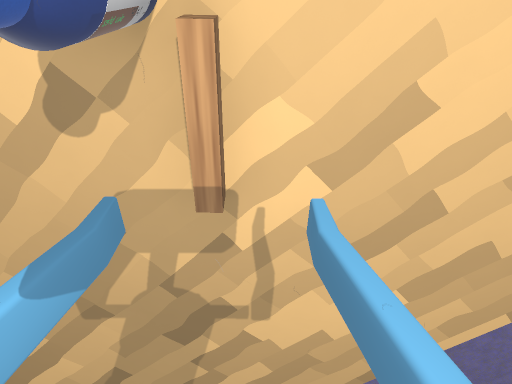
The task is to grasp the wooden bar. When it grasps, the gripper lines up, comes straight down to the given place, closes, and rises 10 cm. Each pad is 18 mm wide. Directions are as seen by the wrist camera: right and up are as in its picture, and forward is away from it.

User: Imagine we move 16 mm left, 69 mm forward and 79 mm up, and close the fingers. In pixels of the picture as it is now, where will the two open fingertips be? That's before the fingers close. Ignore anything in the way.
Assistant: (142, 77) and (263, 78)

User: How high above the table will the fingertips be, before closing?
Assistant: 10 mm

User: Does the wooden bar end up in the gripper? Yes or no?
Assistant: Yes
